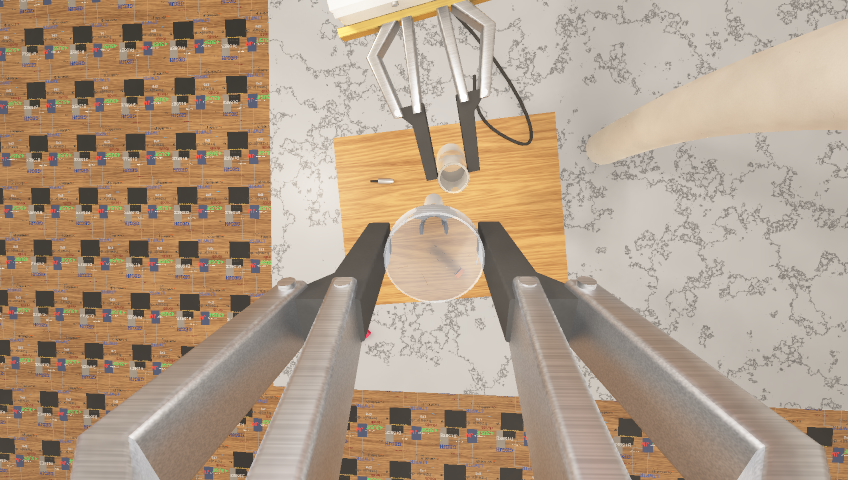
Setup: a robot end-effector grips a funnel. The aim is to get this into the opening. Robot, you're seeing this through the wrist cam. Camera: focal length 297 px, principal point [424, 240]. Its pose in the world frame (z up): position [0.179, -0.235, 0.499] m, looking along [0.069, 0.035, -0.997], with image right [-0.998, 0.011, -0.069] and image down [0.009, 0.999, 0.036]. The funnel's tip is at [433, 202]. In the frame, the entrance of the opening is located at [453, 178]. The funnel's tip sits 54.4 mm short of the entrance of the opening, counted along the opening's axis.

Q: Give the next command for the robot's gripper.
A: Shift the funnel 14 mm right and 3 mm up in the image. Then guide it straight in.

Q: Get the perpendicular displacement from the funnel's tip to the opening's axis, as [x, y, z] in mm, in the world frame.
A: [-14.1, -2.2, 0.9]

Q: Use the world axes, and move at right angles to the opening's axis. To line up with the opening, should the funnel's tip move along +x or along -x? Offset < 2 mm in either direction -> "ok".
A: -x

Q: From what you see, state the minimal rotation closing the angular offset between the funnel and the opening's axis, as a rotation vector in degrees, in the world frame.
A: [-1, 2, -1]

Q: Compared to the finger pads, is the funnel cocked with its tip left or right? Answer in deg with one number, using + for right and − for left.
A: 0.0

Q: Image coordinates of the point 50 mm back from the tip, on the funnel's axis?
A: [433, 232]

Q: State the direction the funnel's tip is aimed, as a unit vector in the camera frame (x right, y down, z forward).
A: [0.03, -0.40, 0.92]

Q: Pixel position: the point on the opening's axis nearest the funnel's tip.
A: [456, 198]

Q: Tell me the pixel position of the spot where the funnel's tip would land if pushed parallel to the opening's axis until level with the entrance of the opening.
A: [435, 181]

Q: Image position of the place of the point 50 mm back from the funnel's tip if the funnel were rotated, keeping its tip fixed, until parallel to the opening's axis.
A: [430, 233]
